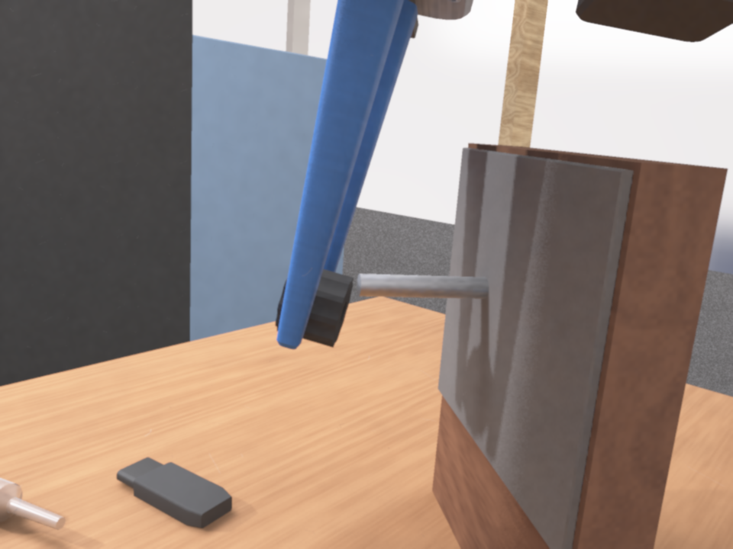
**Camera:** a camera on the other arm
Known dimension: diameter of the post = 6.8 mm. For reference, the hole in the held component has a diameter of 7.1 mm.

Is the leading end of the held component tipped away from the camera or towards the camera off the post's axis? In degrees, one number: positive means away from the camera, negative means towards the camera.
-14.7

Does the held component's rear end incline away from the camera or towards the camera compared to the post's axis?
away

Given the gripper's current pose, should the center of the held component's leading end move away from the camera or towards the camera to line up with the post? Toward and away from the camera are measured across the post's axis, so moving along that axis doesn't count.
towards

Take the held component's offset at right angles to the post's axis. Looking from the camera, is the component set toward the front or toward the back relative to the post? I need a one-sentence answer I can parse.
It is set toward the back.

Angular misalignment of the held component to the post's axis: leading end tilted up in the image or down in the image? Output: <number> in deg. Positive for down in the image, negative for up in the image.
14.8
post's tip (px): (359, 285)
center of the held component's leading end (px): (343, 312)
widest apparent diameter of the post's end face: 22 px
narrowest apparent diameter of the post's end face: 4 px
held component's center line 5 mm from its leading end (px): (327, 308)
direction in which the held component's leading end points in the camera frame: [0.96, 0.27, -0.07]
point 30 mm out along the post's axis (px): (258, 282)
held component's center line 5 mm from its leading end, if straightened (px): (327, 312)
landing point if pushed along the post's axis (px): (356, 312)
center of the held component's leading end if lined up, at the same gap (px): (345, 284)
